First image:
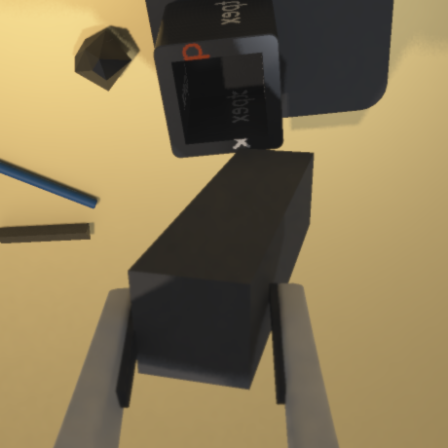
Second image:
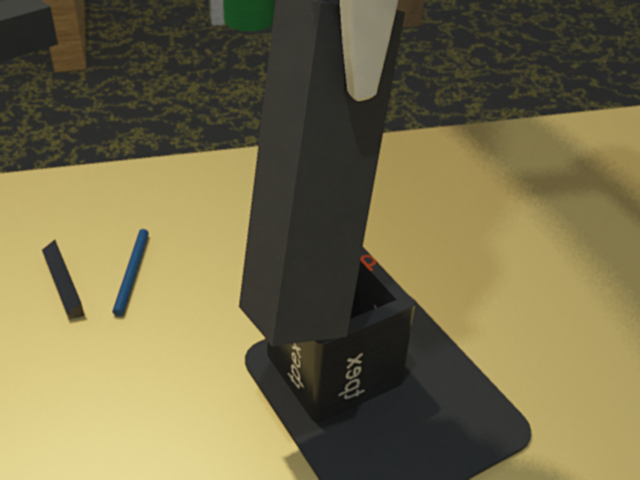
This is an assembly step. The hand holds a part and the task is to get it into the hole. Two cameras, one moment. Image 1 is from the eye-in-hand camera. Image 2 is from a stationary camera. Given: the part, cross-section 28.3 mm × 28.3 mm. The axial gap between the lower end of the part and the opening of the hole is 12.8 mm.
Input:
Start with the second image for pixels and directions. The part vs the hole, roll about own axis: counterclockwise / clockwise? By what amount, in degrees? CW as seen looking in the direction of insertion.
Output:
clockwise, 4°

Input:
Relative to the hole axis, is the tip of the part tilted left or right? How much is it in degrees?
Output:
left, 6°

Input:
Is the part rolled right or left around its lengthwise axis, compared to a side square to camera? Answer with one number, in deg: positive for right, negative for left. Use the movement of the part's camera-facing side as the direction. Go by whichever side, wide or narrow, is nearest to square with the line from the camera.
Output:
30

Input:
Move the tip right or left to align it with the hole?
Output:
right

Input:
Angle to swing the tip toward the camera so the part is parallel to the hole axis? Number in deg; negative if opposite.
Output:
-19

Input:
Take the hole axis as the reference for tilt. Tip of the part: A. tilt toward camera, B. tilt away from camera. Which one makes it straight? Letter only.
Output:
B

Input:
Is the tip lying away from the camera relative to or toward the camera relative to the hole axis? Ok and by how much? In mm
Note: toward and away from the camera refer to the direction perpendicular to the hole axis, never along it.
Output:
toward, 31.0 mm

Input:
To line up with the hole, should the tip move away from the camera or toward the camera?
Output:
away
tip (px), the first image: (275, 186)
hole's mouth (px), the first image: (221, 101)
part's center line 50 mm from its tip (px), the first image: (246, 236)
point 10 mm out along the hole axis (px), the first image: (221, 113)
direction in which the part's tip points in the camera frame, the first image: [0.25, -0.47, 0.85]
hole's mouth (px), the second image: (339, 288)
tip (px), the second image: (291, 321)
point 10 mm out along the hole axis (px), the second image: (340, 269)
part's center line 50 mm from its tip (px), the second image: (312, 185)
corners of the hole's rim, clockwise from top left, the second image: (282, 276), (352, 251), (397, 299), (324, 329)
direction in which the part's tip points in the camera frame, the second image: [-0.15, 0.92, 0.36]
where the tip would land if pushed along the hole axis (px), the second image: (291, 346)
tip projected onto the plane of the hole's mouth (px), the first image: (273, 169)

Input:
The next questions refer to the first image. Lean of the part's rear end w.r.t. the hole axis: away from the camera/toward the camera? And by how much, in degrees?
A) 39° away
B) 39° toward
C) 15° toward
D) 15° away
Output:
C

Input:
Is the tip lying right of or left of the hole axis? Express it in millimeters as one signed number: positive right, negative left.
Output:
18.8
